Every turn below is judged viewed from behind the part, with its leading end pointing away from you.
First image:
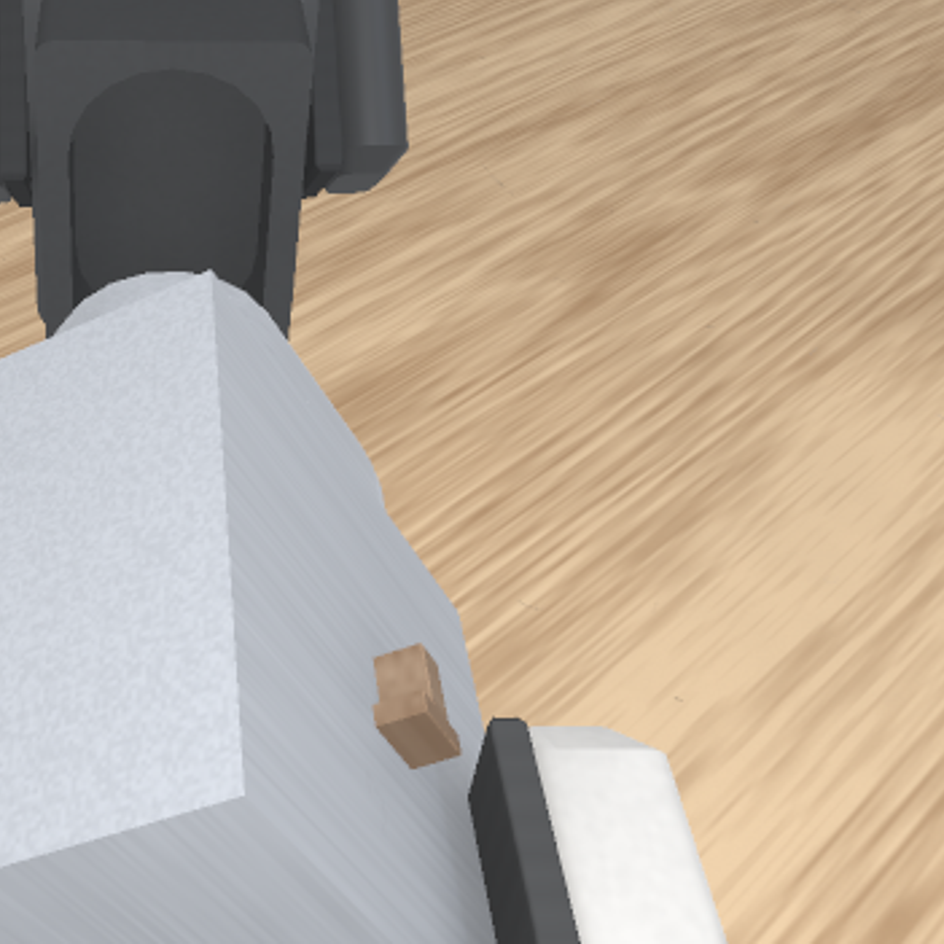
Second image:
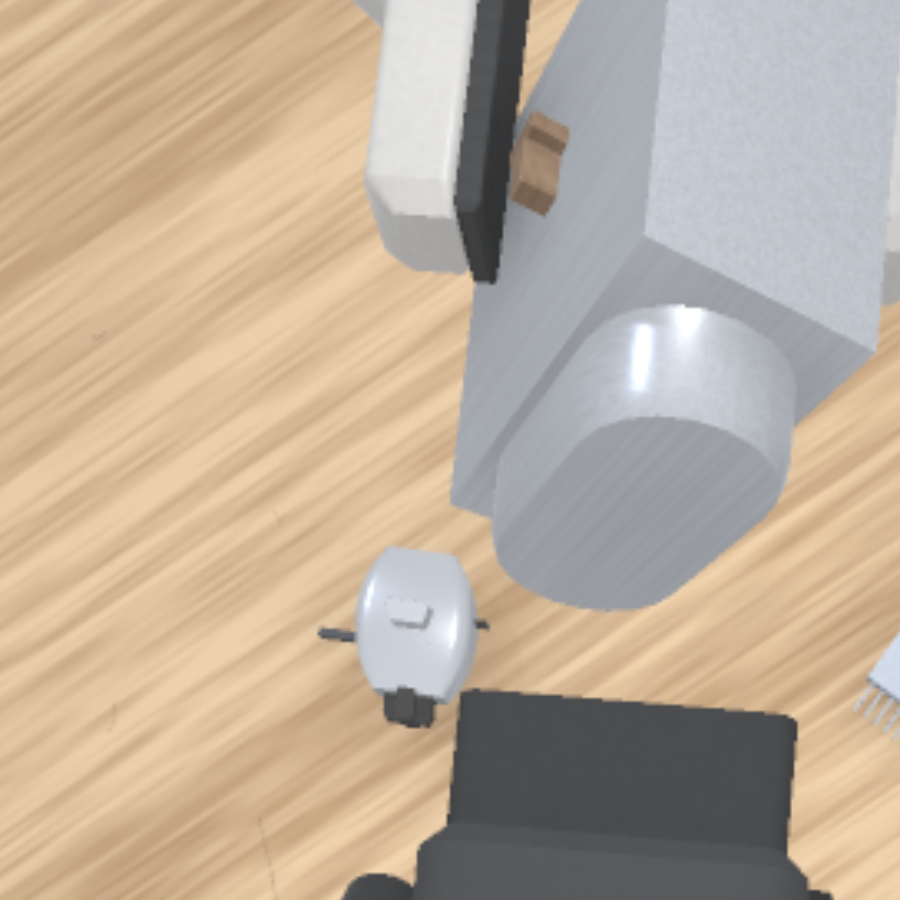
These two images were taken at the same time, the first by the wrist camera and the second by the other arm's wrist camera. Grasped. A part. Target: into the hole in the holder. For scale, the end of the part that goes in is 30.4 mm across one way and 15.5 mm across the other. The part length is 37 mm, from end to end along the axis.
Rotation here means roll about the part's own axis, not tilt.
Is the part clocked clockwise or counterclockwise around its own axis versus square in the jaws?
counterclockwise
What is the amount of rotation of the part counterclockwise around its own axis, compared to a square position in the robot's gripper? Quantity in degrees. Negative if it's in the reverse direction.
30.2
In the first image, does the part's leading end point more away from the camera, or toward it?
away
